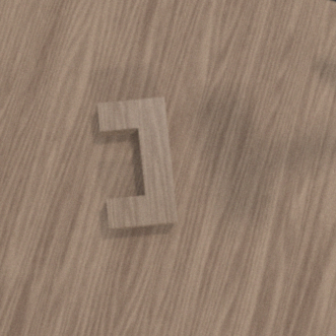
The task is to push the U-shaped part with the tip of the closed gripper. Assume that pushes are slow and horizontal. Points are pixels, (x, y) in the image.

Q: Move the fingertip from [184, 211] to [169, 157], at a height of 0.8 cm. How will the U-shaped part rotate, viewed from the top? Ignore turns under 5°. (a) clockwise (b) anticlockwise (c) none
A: c
